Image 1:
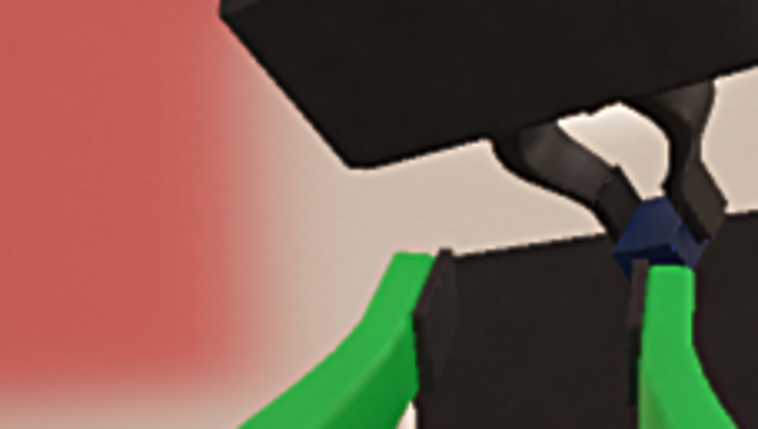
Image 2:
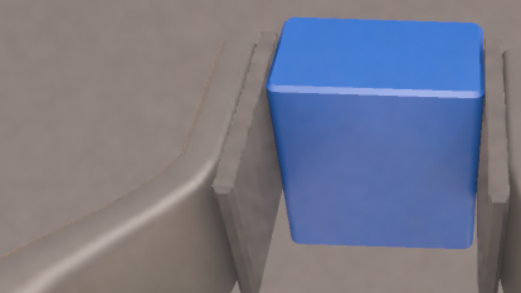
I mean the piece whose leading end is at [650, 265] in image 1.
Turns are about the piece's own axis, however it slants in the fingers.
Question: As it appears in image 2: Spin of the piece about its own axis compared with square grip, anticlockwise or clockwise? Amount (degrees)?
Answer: 0°

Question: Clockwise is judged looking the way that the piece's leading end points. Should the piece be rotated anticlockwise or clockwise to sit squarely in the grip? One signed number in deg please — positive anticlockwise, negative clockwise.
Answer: 0
